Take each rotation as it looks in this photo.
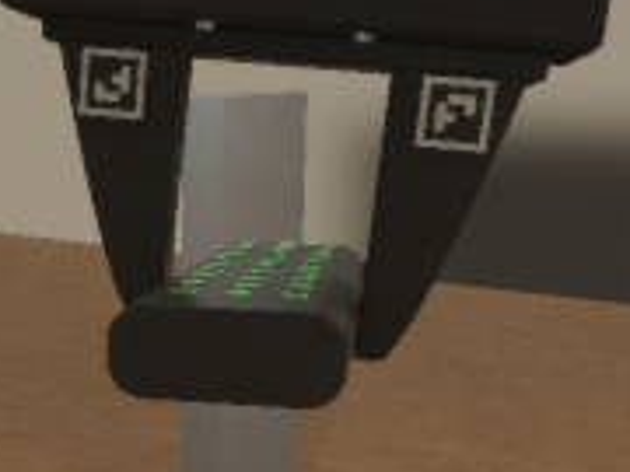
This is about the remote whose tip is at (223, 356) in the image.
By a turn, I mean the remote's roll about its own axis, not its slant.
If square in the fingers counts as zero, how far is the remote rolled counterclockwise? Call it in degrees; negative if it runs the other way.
5

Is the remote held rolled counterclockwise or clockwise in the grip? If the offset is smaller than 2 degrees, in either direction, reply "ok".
counterclockwise

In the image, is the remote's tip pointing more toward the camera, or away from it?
toward
